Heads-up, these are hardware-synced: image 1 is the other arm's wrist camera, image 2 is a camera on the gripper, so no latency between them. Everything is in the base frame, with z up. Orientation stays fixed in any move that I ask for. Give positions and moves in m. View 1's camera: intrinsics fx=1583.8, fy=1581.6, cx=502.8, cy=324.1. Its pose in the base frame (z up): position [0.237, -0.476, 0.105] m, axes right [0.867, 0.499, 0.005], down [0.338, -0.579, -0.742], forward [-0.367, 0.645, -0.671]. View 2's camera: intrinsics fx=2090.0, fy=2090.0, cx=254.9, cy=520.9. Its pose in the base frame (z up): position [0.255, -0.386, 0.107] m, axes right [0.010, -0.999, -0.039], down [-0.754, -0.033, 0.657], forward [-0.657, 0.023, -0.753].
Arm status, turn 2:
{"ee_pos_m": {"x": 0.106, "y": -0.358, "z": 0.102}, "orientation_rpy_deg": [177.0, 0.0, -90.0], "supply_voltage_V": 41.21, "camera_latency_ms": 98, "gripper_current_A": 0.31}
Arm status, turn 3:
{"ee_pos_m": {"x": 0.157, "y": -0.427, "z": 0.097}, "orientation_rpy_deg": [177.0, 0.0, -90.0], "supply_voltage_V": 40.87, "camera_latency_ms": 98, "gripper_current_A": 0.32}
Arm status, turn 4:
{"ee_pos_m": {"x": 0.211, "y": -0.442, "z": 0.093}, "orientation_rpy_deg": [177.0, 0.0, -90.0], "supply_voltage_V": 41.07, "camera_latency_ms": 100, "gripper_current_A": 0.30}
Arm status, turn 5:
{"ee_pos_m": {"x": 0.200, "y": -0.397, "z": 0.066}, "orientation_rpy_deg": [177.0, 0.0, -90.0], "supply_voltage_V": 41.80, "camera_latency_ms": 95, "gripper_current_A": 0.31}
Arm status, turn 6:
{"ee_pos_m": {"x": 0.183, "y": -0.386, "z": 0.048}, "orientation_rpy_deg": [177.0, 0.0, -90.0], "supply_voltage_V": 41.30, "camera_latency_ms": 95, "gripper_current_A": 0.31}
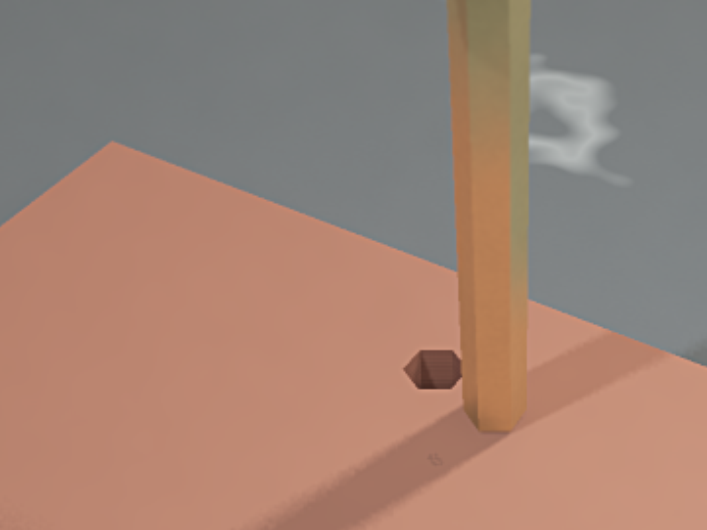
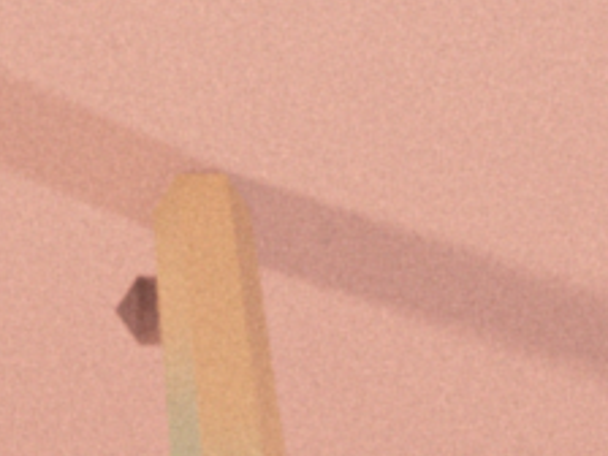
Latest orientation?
[177.0, 0.0, -90.0]
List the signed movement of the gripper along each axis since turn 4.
{"x": -0.028, "y": 0.056, "z": -0.045}
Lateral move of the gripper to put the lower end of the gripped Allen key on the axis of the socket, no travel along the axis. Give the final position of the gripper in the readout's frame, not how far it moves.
{"x": 0.174, "y": -0.383, "z": 0.048}
